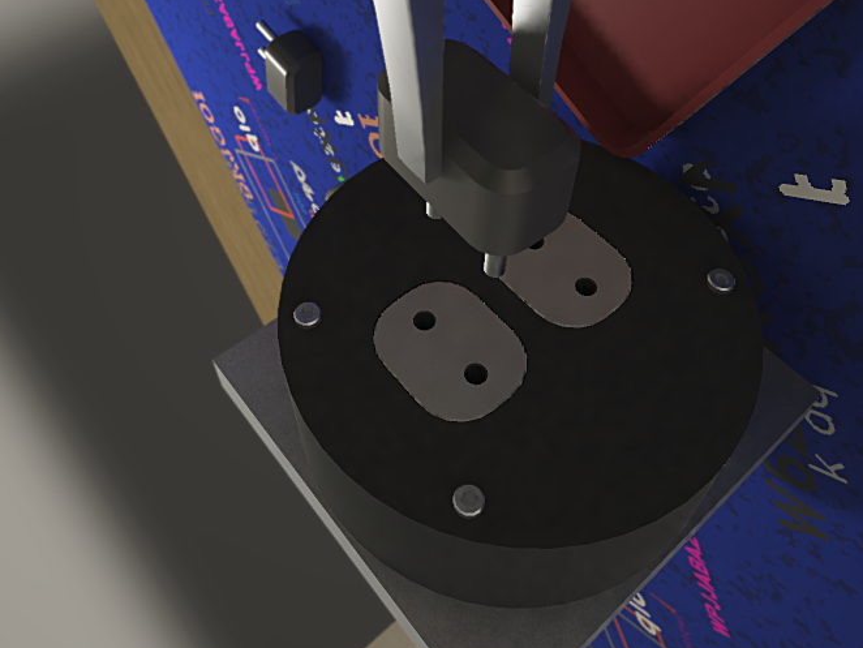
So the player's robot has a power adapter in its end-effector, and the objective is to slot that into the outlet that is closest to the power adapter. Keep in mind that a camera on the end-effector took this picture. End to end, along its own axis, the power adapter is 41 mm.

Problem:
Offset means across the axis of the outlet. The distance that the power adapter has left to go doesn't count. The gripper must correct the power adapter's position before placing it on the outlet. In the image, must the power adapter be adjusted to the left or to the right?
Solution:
To the left

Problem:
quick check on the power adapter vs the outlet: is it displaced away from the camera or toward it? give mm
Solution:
away from the camera, 3 mm

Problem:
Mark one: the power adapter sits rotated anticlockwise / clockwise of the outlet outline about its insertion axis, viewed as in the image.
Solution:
clockwise

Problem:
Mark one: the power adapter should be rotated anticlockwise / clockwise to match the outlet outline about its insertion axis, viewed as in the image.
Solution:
anticlockwise

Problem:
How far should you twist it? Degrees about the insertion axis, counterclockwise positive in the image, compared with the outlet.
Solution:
+2
